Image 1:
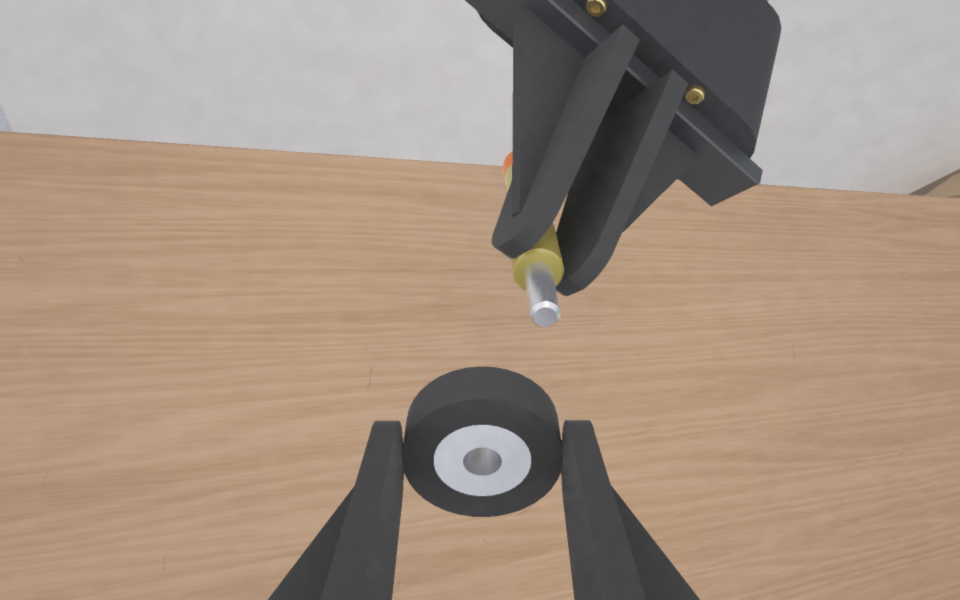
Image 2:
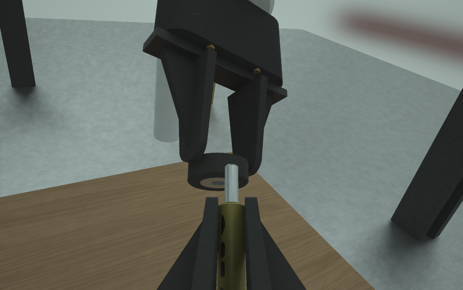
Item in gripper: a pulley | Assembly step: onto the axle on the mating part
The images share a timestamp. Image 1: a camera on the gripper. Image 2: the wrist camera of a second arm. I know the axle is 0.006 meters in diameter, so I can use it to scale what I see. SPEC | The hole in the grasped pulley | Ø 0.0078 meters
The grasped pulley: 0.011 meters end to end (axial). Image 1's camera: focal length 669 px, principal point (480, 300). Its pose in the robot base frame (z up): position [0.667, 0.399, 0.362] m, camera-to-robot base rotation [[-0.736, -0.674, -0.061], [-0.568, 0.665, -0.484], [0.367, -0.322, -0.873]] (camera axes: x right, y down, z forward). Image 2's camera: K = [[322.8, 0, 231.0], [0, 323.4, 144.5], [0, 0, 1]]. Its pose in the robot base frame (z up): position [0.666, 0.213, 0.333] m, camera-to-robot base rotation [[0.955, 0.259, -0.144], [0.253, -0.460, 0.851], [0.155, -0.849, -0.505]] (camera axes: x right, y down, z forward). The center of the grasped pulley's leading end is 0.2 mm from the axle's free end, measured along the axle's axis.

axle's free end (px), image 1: (545, 316)
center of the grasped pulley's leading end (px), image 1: (482, 424)
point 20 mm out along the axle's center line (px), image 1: (555, 381)
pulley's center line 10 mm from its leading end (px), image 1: (482, 458)
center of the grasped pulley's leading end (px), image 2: (218, 183)
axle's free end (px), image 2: (231, 165)
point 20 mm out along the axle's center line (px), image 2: (231, 125)
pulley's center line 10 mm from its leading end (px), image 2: (218, 165)
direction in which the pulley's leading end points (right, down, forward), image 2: [0.00, 0.92, -0.40]
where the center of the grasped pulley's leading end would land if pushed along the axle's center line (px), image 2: (218, 183)
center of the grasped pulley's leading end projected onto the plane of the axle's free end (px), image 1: (482, 423)
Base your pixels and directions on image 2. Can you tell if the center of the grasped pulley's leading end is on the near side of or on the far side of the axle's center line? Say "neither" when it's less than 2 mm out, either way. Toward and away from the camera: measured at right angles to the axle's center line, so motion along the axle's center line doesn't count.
far side
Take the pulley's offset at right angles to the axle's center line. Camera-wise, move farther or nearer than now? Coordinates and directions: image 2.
Nearer
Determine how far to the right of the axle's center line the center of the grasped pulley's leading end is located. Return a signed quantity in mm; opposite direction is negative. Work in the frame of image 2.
-6.4
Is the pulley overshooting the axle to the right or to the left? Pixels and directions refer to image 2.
left
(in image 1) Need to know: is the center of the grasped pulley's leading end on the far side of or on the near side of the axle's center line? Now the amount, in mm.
far side, 26.1 mm
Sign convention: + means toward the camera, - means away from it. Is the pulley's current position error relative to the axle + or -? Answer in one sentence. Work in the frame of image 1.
The error is -.
